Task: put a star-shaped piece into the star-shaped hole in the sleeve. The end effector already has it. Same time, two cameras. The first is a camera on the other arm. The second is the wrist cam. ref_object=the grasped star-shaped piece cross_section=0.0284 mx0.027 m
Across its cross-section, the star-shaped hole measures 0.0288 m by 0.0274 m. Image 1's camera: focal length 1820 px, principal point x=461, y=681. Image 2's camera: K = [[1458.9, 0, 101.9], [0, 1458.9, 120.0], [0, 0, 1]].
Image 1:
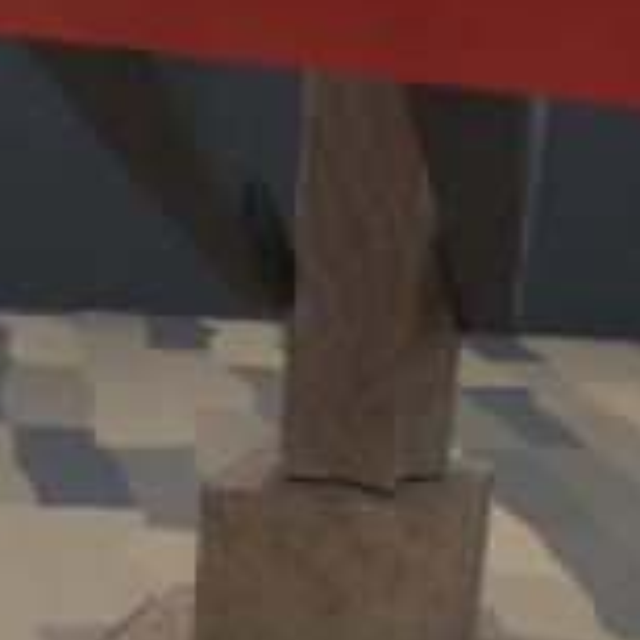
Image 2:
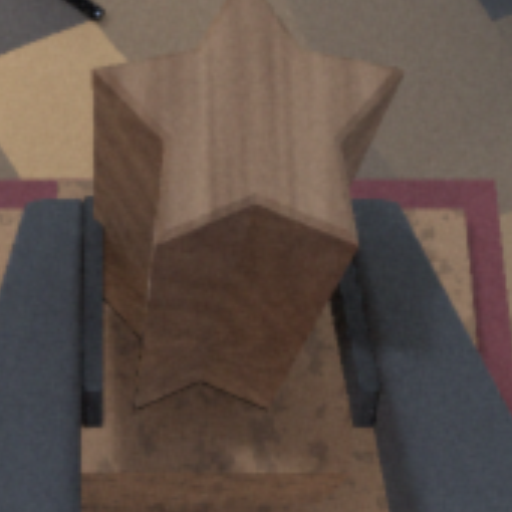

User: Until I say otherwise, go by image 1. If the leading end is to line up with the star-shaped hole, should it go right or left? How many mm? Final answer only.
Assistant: 0.0 mm

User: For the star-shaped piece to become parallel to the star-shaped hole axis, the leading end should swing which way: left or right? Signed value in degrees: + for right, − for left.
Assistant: 0
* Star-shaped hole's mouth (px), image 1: x=355, y=472
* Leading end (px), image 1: x=355, y=471
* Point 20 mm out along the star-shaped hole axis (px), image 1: x=366, y=349
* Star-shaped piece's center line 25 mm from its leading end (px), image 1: x=369, y=315
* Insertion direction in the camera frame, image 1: [-0.10, 0.93, 0.35]
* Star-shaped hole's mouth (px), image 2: x=198, y=321
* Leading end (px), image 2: x=198, y=321
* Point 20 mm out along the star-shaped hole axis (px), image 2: x=208, y=281
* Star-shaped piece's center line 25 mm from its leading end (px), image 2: x=212, y=269
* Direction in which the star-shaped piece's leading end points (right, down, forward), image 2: [0.00, 0.38, 0.93]
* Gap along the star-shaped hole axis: 0.2 mm
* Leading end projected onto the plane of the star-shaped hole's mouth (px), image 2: x=198, y=321
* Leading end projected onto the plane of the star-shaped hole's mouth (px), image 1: x=355, y=472

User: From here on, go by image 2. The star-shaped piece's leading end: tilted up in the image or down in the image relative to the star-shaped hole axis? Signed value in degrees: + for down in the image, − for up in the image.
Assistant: 0
